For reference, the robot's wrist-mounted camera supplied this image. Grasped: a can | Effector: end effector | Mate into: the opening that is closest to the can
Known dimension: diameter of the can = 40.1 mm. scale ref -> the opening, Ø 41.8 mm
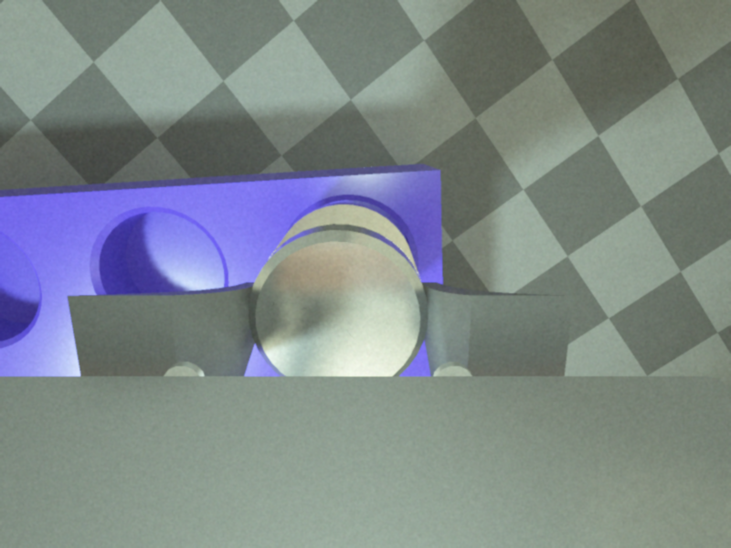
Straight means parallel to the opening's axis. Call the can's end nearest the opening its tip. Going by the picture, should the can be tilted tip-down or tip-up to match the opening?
tip-down
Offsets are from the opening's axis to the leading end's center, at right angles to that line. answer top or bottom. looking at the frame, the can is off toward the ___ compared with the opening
top
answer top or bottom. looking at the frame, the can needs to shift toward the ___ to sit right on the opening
bottom
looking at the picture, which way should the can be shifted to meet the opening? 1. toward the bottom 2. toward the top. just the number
1
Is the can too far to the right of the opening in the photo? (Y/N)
N
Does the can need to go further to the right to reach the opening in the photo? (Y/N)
Y
